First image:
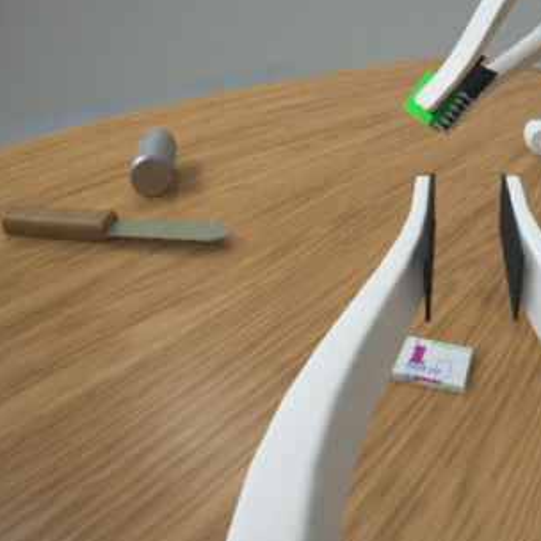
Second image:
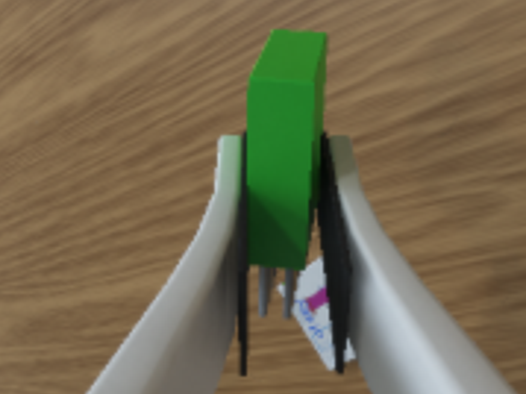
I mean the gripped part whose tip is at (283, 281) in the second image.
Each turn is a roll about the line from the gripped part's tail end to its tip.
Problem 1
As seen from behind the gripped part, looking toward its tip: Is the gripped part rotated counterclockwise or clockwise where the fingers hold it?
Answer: Clockwise

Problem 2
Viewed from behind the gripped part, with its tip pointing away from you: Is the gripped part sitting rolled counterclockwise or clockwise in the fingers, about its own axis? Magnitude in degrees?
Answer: Clockwise, 8.7°

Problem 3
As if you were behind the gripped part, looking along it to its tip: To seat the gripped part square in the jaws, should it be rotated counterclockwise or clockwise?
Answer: Counterclockwise

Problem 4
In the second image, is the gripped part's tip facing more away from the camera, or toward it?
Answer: Away
